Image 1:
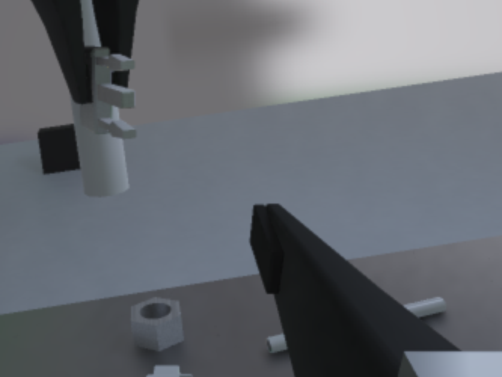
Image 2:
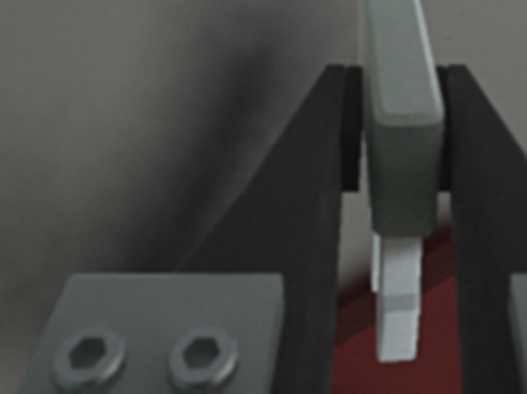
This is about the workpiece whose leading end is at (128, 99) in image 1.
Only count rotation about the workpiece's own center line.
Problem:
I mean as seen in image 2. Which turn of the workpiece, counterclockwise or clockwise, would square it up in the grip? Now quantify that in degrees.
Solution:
5° clockwise
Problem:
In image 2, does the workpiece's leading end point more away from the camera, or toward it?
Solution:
away
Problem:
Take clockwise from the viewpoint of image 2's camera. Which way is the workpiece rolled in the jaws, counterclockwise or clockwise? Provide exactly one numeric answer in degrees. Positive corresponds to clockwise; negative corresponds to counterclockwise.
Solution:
-5
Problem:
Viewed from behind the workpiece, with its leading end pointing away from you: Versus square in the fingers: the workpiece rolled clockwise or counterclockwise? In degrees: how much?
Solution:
5° counterclockwise
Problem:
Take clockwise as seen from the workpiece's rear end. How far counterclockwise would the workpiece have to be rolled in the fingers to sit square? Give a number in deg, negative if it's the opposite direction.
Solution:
-5
